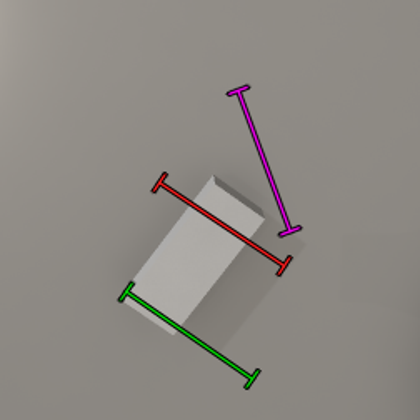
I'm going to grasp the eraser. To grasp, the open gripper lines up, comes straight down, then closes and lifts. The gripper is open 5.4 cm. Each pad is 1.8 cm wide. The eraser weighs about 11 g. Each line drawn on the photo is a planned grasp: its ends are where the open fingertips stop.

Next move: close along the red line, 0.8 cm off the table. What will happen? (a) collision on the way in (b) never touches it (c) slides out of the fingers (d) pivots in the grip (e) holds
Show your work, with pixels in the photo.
Open fingertips: (159, 182) and (284, 265)
Way in: clear.
The fingers overlap it by 0.4 cm from their tips.
Width at the pads: 2.1 cm
Once gripped, the pads press on it head-on.
Weight: about 11 g
Center of mass: (193, 255), 1.6 cm horizontally from the middle of where it's gripped
The pads can hold that.
Answer: e
